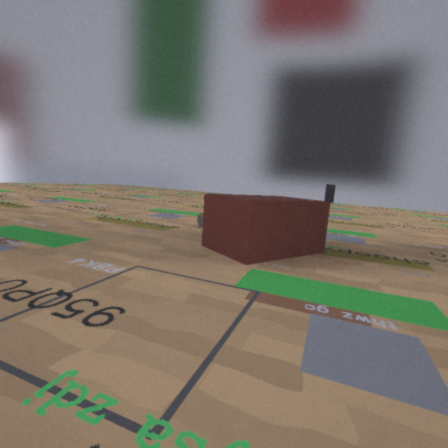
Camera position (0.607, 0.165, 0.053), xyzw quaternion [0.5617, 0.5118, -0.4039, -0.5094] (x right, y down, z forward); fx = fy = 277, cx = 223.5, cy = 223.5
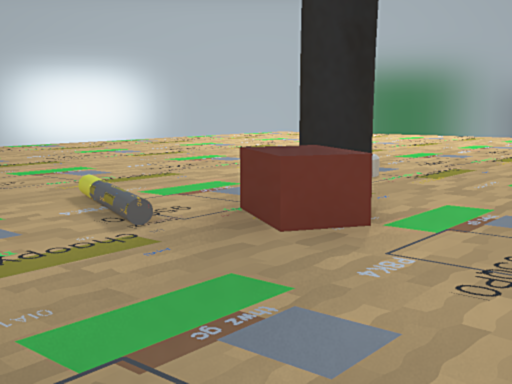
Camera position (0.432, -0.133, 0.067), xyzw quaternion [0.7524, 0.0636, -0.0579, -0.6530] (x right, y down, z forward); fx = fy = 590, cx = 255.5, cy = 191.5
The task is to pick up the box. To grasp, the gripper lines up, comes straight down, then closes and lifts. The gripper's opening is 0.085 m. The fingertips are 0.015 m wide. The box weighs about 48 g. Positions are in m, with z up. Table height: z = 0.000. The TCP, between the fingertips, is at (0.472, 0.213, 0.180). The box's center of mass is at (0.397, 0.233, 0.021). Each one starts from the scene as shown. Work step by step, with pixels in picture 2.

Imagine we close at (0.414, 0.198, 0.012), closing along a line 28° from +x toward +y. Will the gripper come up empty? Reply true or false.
Open fingertips: (253, 210) and (391, 202)
Their height above the table: 0.012 m
Way in: clear.
The fingers overlap it by 0.029 m from their tips.
Width at the pads: 0.055 m
Once gripped, the pads press on it head-on.
Weight: about 48 g
Center of mass: (300, 183), 0.040 m horizontally from the middle of where it's gripped
The pads can hold that.
Answer: false

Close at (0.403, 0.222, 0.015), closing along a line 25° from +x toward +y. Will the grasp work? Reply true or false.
Open fingertips: (240, 197) and (372, 191)
Their height above the table: 0.015 m
Way in: clear.
The fingers overlap it by 0.027 m from their tips.
Width at the pads: 0.055 m
Once gripped, the pads press on it head-on.
Weight: about 48 g
Center of mass: (300, 183), 0.012 m horizontally from the middle of where it's gripped
The pads can hold that.
Answer: true

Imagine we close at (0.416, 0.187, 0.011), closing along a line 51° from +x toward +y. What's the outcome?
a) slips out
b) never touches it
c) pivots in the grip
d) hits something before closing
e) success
Open fingertips: (269, 222) and (375, 203)
Their height above the table: 0.011 m
Way in: clear.
The fingers overlap it by 0.031 m from their tips.
They meet a corner or a slope.
That's too steep for friction to hold.
Answer: a
